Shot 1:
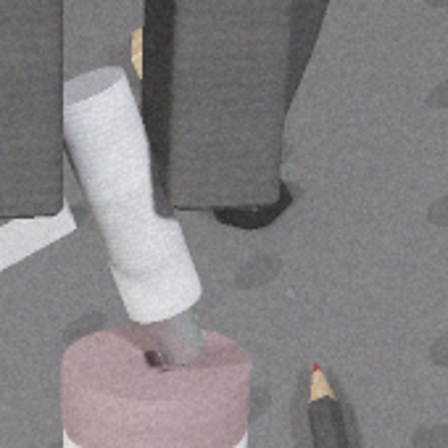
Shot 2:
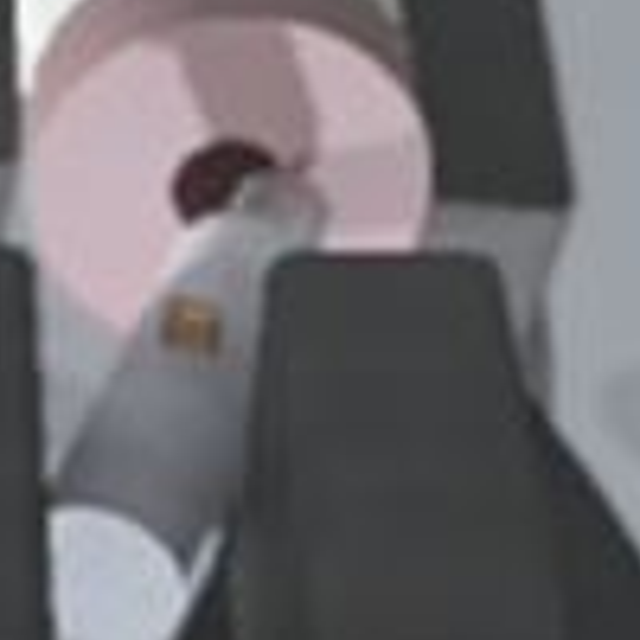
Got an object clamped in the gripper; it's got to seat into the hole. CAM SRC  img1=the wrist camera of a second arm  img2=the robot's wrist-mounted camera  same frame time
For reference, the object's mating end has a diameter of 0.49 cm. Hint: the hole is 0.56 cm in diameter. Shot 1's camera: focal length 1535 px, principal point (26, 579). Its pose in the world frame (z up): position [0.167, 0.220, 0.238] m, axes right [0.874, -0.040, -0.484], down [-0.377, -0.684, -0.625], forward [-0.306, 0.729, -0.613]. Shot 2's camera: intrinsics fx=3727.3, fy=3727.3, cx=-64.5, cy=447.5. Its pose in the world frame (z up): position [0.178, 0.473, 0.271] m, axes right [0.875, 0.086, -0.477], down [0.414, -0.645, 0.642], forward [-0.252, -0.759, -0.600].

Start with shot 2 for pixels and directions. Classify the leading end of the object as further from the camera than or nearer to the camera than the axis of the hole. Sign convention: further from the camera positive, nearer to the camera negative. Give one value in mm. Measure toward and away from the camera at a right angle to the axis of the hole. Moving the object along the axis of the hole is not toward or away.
1.1
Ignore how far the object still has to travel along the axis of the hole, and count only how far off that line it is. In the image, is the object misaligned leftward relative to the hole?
No
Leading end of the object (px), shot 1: (184, 352)
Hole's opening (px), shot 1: (156, 360)
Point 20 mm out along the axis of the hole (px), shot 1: (162, 163)
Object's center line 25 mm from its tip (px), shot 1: (98, 122)
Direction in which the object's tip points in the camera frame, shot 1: [0.37, 0.76, 0.53]
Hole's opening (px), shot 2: (229, 189)
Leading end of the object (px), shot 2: (286, 212)
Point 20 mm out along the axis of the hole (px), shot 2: (263, 450)
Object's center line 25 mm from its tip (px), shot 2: (124, 530)
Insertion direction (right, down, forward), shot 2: [-0.01, -0.62, 0.78]
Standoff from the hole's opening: 1.0 mm
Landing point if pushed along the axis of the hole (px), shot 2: (284, 200)
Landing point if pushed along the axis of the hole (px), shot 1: (183, 361)
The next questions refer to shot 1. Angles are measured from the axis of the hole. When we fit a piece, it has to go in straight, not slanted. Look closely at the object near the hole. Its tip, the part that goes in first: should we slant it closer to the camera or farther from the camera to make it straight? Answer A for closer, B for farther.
A
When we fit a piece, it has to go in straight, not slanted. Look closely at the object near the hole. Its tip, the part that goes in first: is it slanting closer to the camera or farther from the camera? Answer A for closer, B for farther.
B
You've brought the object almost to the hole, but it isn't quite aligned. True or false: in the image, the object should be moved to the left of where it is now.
True
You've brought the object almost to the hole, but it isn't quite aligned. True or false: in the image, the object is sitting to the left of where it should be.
False
